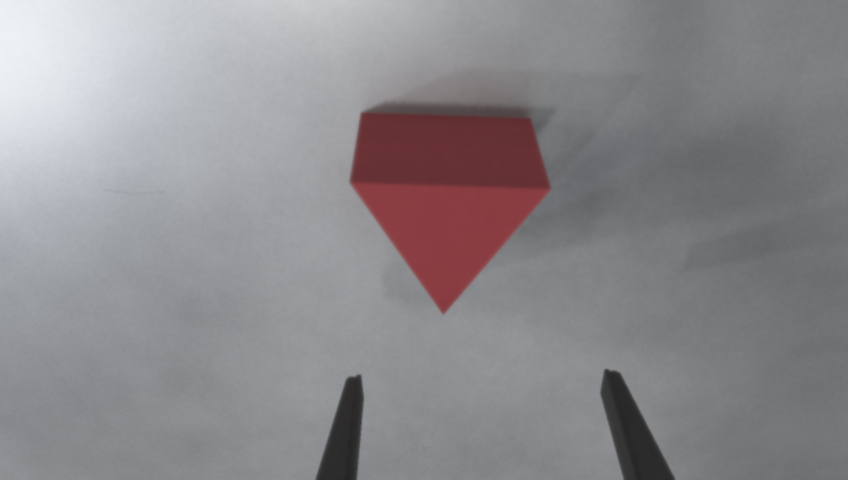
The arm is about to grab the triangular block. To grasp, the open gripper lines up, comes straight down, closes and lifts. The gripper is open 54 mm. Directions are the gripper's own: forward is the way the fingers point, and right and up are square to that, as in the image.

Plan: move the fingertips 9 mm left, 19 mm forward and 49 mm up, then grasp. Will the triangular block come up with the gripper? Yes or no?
Yes

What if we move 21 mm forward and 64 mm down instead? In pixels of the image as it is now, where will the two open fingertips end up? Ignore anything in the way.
(385, 474) and (562, 471)
